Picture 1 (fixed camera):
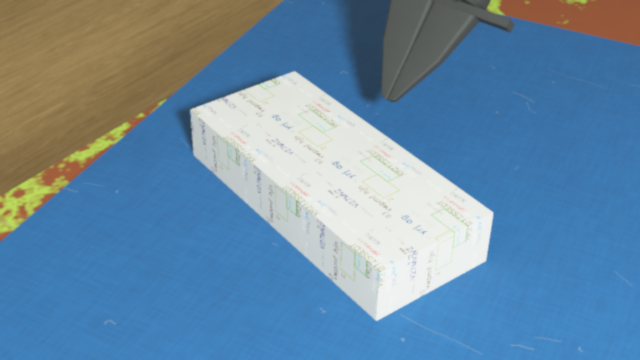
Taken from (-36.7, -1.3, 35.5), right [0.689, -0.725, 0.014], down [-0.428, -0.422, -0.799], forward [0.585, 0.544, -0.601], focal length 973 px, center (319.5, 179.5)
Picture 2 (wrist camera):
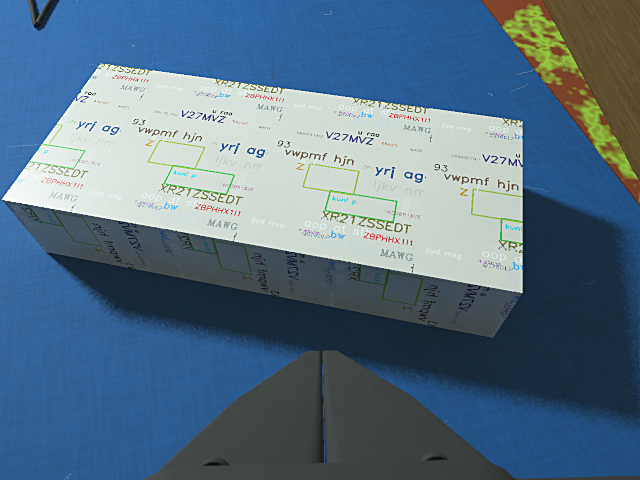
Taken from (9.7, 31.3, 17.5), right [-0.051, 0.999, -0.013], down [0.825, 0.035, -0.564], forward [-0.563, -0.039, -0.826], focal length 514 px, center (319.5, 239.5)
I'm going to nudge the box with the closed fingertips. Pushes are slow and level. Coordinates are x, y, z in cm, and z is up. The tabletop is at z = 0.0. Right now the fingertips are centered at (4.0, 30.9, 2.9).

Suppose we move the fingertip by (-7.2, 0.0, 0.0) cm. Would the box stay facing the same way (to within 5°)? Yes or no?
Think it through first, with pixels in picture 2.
The push goes from (322, 357) to (330, 174).
In picture 2, it goes mostly up.
The center of mass is at (278, 187). Projected to the push's height, it's at (276, 166).
The push's line passes right of the center of mass.
Pushing up, right of the center of mass, turns it counterclockwise.
Answer: No
